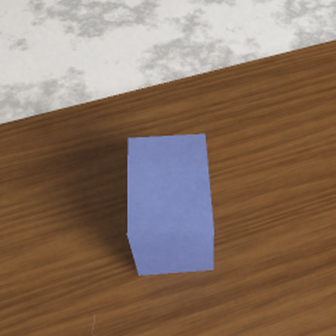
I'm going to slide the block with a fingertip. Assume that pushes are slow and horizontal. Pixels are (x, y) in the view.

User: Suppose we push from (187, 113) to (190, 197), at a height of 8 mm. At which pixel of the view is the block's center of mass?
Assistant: (171, 205)

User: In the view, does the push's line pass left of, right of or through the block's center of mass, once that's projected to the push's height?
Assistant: Right of it

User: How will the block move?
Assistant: It slides, and turns clockwise by about 15° (seen from above).
